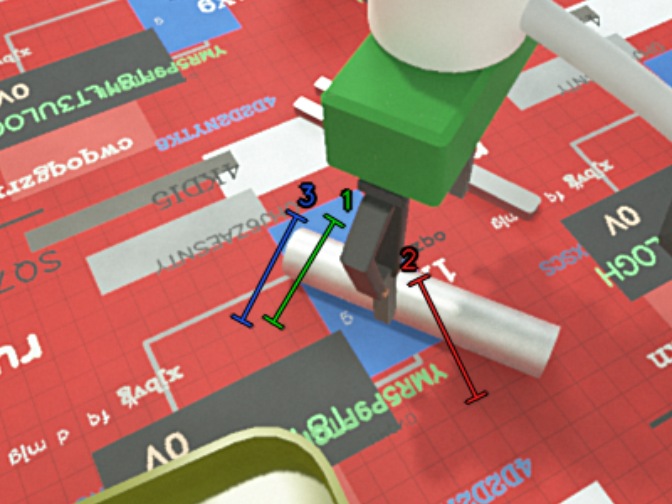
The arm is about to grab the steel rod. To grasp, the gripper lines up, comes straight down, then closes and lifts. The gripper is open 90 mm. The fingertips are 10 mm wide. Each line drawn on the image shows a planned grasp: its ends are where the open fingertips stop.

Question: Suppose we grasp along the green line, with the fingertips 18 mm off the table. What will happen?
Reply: It swings in the fingers, since they grip too far from its center of mass.
